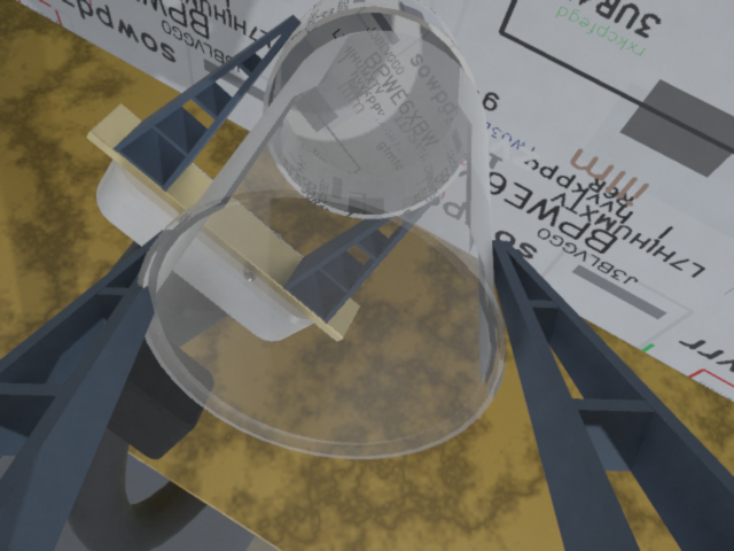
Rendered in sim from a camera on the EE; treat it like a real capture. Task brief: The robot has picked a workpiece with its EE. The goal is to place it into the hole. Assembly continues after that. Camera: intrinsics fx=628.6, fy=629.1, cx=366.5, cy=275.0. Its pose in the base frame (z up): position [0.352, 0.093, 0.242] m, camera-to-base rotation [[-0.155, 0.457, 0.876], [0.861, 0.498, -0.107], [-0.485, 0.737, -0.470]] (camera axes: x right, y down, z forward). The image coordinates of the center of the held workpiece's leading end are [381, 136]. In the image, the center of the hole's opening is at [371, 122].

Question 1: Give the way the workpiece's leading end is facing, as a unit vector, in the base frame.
[0.35, -0.26, -0.90]
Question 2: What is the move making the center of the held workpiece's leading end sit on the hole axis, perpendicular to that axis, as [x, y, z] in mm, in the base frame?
[1.9, -1.7, 1.9]
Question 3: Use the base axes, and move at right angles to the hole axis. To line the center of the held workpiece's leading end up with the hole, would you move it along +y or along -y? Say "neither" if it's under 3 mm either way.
neither
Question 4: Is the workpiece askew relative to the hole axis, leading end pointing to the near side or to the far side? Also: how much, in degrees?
Near side, 7°
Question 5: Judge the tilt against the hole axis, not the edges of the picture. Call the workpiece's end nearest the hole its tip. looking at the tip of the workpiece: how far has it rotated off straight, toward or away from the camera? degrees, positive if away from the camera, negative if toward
-7°
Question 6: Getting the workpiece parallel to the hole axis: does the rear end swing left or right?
Right
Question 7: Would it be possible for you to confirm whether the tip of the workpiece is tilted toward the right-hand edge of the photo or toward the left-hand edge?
It is tilted toward the right-hand edge.
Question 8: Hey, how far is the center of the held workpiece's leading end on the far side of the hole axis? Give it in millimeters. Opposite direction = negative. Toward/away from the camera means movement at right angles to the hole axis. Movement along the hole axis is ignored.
-2
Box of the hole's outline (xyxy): [268, 12, 473, 214]
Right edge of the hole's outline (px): [474, 118]
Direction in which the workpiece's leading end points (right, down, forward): [0.16, -0.63, 0.76]
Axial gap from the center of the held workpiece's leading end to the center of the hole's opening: 16 mm
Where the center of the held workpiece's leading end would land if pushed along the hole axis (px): [380, 116]
